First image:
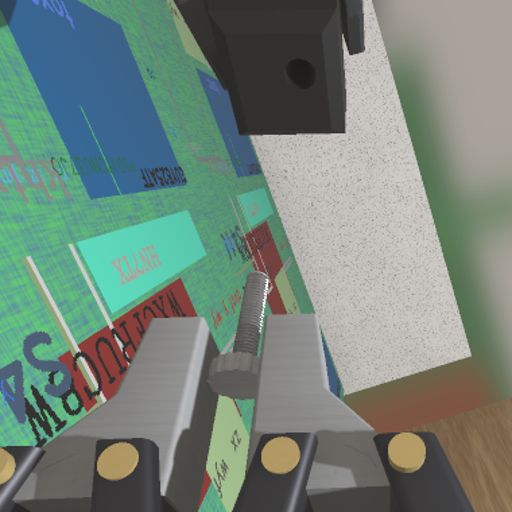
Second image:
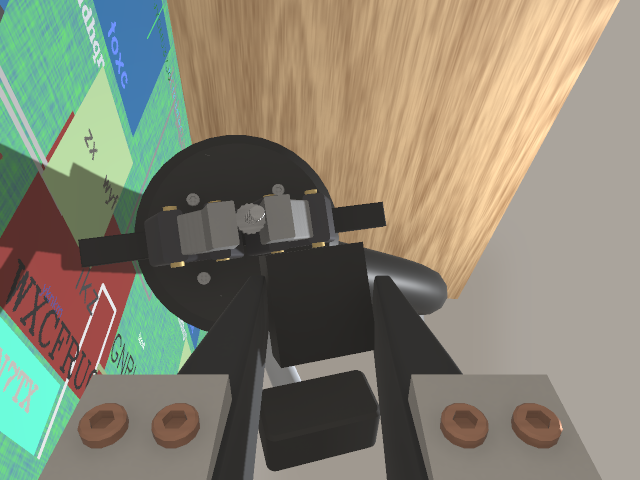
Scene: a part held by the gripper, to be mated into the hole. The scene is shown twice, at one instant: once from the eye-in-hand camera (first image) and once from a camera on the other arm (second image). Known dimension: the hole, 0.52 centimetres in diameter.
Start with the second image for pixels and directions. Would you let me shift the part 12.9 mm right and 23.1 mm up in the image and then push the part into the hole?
Not yet. That move goes the wrong way. Shift the part 12.9 mm right and 23.1 mm down in the image. Then guide it straight in.
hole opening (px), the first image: [300, 74]
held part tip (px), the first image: [257, 277]
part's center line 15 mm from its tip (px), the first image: [245, 348]
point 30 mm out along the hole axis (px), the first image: [286, 194]
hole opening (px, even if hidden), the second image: [322, 303]
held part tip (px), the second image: [257, 212]
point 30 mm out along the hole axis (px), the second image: [299, 295]
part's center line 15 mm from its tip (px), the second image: [251, 217]
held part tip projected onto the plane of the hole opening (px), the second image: [267, 202]
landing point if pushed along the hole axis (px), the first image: [270, 193]

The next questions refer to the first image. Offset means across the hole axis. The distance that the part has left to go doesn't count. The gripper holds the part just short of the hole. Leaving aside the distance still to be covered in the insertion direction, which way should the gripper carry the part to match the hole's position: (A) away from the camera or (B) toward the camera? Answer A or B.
B

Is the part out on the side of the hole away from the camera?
Yes

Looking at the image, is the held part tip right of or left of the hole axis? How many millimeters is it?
2.6 mm left

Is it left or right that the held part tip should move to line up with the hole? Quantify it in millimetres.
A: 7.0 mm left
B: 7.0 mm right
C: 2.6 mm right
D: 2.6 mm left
C
